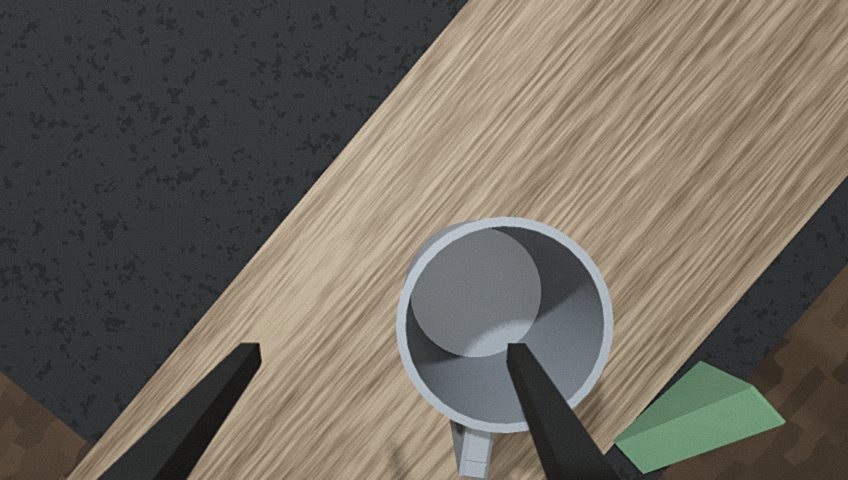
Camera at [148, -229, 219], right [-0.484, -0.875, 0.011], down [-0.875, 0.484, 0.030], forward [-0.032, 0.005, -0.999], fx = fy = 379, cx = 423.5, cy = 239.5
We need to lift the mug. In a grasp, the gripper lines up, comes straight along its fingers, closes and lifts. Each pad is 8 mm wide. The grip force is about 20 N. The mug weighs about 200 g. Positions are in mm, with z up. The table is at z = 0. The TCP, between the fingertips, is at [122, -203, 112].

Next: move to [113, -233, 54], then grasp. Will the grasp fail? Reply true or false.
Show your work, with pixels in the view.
Open fingertips: [388, 293] and [548, 293]
Their height above the table: 54 mm
Way in: clear.
The fingers overlap it by 25 mm from their tips.
Width at the pads: 5 mm
Once gripped, the pads press on it head-on.
Weight: about 200 g
Center of mass: [482, 313]
The pads can hold that.
Answer: false

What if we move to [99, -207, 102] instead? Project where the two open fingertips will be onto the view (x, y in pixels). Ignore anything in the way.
[322, 398] and [547, 398]

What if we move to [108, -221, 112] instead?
[341, 363] and [586, 363]
